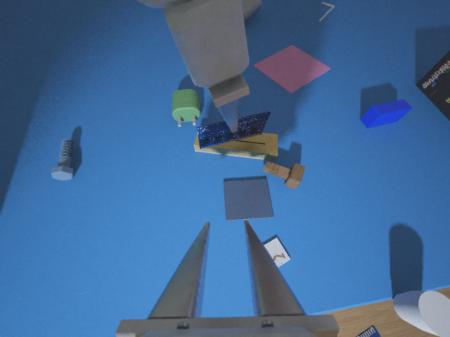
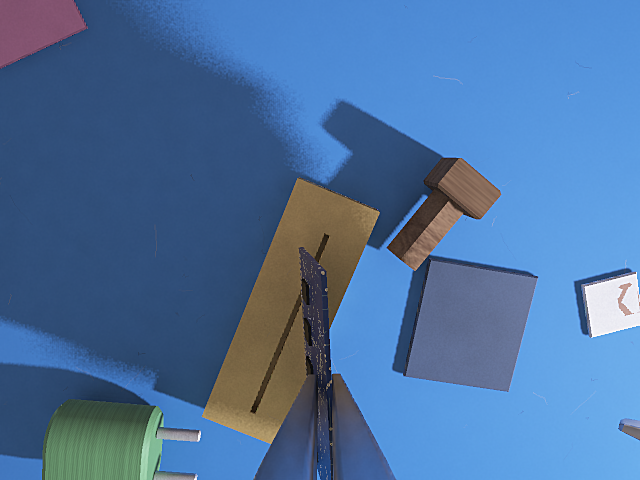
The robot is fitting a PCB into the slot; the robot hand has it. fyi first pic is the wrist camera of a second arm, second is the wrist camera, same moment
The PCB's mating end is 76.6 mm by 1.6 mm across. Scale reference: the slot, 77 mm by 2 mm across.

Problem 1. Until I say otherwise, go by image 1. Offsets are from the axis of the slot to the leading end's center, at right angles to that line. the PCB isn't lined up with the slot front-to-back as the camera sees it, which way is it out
forward, toward the camera
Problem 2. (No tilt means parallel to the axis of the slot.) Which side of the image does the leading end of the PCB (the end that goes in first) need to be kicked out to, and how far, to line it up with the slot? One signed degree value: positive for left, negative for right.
-3°
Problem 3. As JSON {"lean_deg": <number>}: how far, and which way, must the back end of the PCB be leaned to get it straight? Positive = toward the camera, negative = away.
{"lean_deg": -11}
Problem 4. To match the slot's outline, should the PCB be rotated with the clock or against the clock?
with
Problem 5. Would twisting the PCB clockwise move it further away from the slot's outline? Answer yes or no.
No
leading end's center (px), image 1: x=231, y=141
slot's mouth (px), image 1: x=234, y=140
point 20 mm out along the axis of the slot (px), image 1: x=234, y=128
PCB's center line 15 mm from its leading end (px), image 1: x=232, y=134
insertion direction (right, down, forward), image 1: [-0.01, 0.55, 0.84]
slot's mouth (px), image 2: x=288, y=326
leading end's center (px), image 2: x=306, y=348
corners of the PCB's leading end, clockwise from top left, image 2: x=298, y=251, x=303, y=251, x=313, y=439, x=309, y=440
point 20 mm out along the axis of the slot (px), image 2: x=284, y=344
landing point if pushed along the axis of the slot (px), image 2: x=307, y=341
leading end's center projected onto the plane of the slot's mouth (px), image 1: x=231, y=145
